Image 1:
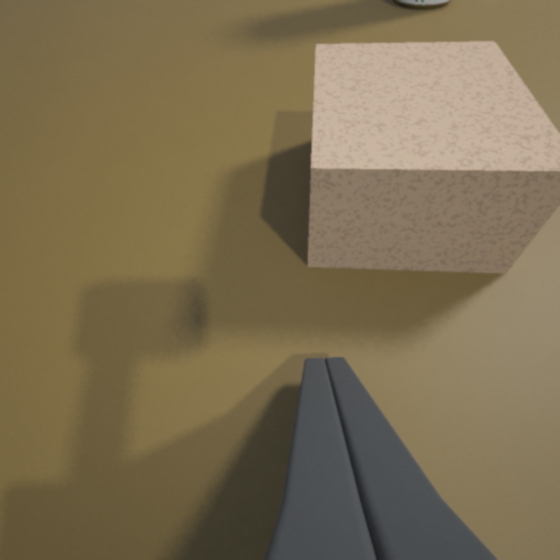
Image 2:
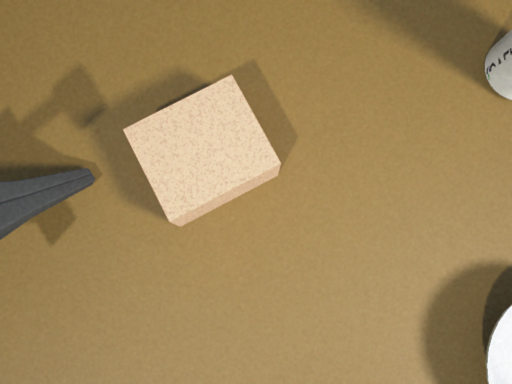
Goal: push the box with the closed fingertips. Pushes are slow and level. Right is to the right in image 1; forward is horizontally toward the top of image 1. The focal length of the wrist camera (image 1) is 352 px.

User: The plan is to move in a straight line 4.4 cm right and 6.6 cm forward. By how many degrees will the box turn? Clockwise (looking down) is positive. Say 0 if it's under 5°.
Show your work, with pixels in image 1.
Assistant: The push goes from [324, 367] to [422, 210].
In image 1, it goes mostly up.
The center of mass is at [404, 150]. Projected to the push's height, it's at [394, 185].
The push's line passes right of the center of mass.
Pushing up, right of the center of mass, turns it counterclockwise.
Answer: -14

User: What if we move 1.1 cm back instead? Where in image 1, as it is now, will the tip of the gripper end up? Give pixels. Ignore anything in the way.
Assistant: [327, 405]

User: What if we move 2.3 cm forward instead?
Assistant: [319, 301]
